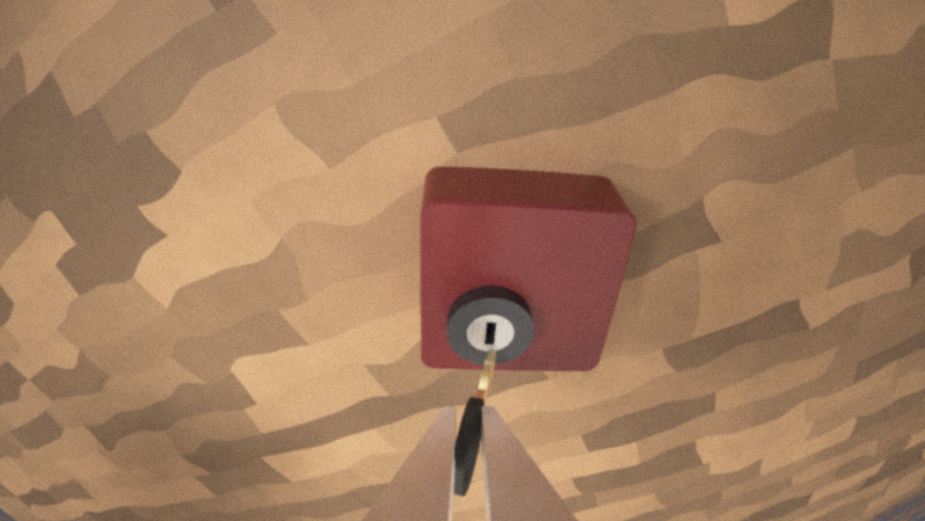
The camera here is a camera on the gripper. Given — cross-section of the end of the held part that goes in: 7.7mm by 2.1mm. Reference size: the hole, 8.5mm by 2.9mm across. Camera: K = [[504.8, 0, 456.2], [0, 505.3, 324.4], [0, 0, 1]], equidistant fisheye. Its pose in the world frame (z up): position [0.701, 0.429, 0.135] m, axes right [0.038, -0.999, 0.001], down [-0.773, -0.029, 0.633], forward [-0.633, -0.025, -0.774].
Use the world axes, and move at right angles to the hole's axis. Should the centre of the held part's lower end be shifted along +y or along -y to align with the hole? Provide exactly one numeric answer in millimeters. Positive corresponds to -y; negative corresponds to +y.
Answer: -1.0

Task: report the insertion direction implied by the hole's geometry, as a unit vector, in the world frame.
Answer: [0.00, 0.00, -1.00]

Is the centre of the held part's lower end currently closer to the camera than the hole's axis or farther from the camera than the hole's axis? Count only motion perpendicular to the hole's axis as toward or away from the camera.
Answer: Farther

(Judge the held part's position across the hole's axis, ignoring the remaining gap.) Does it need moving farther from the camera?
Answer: No.

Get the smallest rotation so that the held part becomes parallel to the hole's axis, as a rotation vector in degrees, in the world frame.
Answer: [14, 13, 0]

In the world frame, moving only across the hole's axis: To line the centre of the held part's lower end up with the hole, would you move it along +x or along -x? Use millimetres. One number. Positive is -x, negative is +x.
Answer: -5.9

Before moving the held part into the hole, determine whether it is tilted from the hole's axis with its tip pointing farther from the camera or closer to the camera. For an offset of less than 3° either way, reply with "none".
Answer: Closer

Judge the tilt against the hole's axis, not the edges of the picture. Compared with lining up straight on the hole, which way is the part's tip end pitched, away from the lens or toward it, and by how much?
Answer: Toward the lens, 11°

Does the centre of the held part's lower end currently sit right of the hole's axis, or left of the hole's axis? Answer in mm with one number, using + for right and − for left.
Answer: 0.2

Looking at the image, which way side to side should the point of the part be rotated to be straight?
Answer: Left

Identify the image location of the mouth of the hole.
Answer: [490, 333]

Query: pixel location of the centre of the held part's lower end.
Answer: [492, 352]

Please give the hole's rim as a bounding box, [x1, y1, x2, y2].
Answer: [484, 321, 496, 344]

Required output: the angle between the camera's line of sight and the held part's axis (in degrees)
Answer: 55

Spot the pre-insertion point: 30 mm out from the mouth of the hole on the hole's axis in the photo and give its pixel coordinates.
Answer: [496, 412]

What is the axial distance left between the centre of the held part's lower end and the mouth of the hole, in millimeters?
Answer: 1.6

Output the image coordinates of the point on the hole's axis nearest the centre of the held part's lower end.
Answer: [490, 337]

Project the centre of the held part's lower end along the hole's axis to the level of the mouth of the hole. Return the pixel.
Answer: [492, 348]
